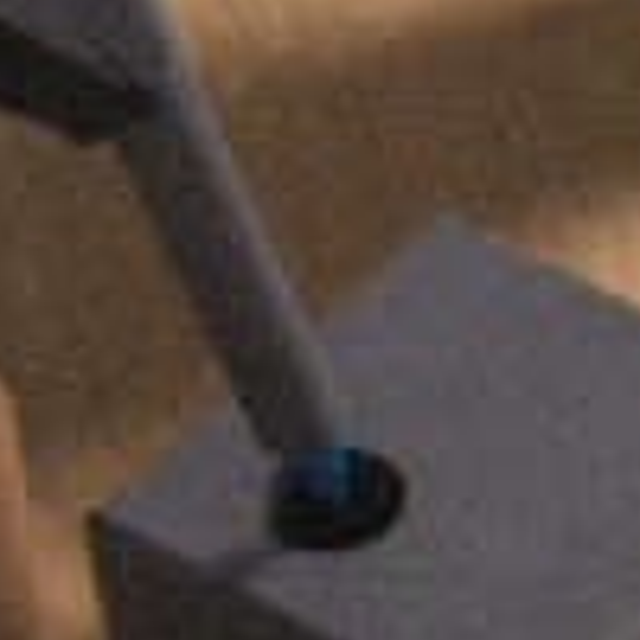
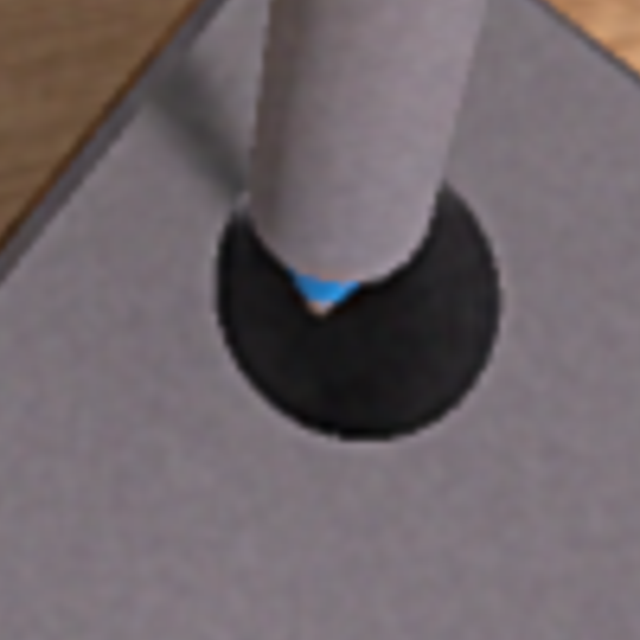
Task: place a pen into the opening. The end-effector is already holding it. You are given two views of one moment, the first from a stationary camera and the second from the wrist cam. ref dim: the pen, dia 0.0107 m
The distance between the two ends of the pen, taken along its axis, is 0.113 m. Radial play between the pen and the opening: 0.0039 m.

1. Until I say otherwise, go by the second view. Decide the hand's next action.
Swing the pen's tail end 6.8 degrees right and 9.3 degrees down in the image, pivoting on its leading end. Move the pen 0.28 cm right. Then guide it straight in.
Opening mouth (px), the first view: (332, 499)
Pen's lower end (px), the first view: (339, 508)
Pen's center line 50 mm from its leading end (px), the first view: (217, 248)
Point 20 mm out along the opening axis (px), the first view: (314, 383)
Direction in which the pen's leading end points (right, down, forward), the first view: [0.10, 0.60, 0.80]
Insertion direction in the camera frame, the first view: [-0.05, 0.70, 0.71]
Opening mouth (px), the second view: (357, 289)
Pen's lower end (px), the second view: (318, 303)
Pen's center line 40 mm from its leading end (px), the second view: (372, 24)
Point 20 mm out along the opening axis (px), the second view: (430, 219)
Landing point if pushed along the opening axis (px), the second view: (314, 306)
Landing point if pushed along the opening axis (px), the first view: (340, 515)
